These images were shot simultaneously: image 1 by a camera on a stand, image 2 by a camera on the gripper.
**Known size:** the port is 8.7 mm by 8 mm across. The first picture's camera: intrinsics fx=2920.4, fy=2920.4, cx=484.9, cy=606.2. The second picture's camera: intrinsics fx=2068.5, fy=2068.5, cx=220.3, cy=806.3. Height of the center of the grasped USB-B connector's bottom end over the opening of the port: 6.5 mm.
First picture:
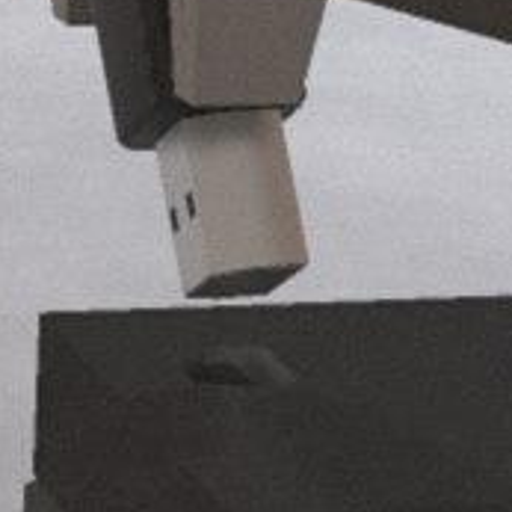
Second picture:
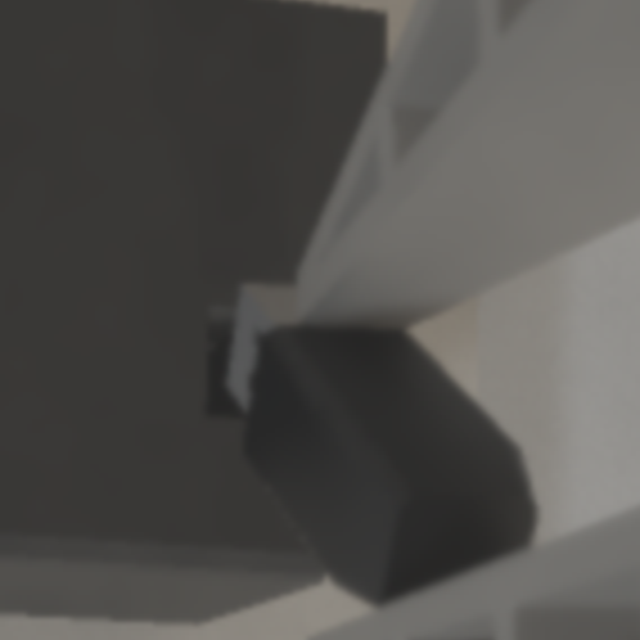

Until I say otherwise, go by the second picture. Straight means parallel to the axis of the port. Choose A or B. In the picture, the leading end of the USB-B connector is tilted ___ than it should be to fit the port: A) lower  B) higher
B

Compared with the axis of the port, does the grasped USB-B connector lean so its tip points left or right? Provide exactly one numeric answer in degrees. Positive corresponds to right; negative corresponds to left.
-2

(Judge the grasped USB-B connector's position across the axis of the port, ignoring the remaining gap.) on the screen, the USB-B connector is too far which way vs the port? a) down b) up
b

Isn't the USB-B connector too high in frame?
Yes
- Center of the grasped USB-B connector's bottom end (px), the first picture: (243, 284)
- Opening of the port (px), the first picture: (232, 366)
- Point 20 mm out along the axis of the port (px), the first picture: (250, 98)
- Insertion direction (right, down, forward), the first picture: [-0.10, 0.92, 0.38]
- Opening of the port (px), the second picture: (255, 365)
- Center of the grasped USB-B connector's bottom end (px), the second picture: (279, 335)
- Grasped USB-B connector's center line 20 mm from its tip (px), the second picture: (363, 439)
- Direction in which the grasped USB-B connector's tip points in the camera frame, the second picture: [-0.27, -0.54, 0.80]
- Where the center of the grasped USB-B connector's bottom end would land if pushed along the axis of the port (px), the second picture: (254, 354)
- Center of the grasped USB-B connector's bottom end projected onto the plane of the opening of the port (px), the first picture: (238, 370)

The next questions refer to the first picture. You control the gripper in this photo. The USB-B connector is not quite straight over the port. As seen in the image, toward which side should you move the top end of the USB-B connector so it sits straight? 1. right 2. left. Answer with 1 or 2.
1
